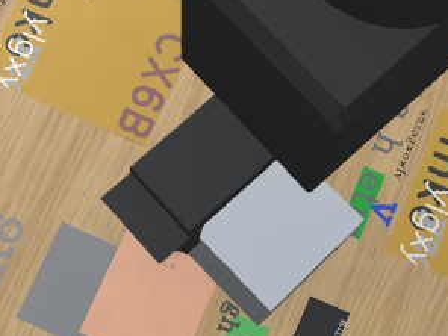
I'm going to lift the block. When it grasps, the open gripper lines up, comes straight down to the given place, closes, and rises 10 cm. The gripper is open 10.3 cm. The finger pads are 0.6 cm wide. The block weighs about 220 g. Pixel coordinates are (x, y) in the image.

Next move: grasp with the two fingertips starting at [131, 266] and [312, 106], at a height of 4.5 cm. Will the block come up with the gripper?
Yes.
